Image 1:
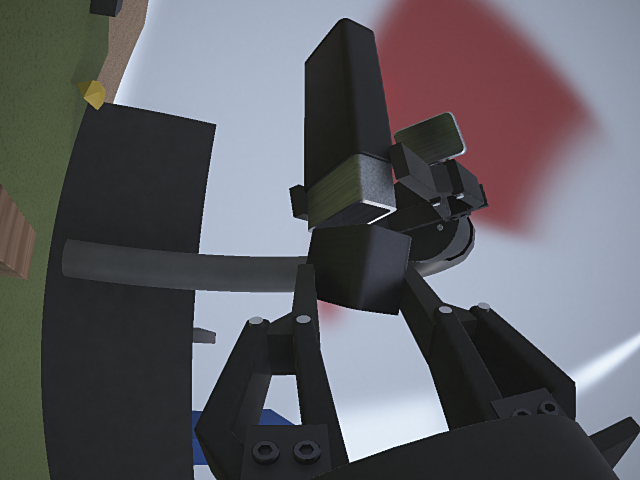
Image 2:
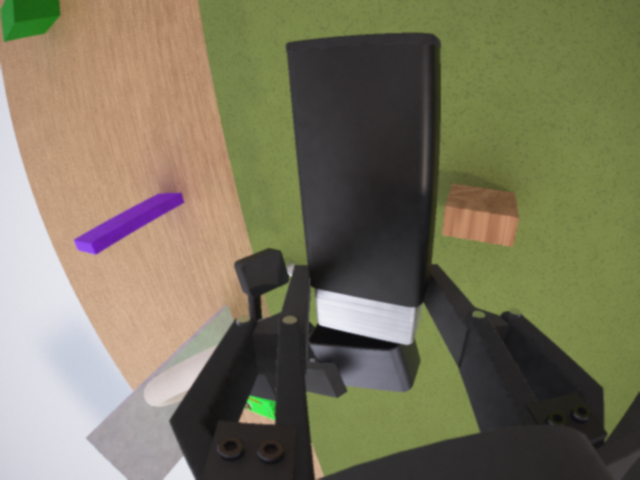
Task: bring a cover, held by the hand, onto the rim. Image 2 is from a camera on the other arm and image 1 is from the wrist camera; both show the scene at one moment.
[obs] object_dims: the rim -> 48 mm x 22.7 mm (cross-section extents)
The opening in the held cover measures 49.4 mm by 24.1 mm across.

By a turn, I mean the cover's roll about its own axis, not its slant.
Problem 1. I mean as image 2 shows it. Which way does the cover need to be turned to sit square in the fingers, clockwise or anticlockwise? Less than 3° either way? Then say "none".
Clockwise
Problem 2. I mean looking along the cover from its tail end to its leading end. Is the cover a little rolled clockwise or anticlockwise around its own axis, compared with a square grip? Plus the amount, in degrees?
Clockwise, 26°
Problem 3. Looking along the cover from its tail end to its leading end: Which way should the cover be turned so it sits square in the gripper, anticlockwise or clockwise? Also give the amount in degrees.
Anticlockwise, 26°
